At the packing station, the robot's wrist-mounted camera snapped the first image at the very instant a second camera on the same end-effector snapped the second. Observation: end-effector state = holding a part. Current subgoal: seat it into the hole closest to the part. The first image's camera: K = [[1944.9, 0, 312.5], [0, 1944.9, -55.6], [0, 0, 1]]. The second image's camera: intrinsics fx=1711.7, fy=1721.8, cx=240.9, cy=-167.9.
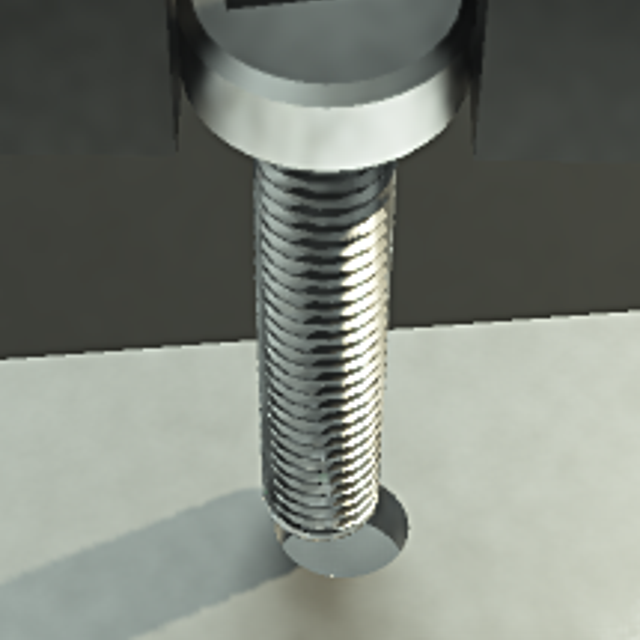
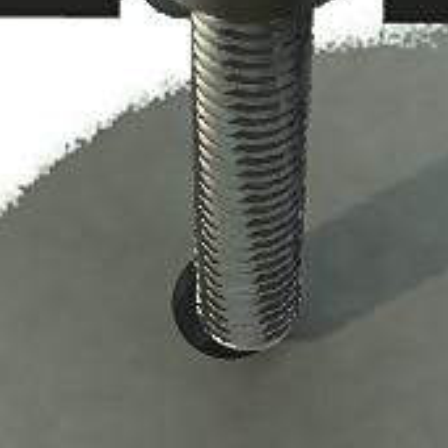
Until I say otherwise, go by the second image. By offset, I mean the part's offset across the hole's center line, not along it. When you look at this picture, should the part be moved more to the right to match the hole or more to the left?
left
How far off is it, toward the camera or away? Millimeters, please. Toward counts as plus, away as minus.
+1.1 mm
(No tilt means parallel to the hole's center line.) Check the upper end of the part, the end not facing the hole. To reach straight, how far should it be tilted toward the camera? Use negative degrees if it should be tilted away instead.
12°
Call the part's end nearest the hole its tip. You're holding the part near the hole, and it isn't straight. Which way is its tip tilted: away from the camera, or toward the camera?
toward
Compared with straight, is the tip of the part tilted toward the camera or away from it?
The tip is tilted 12° toward the camera.
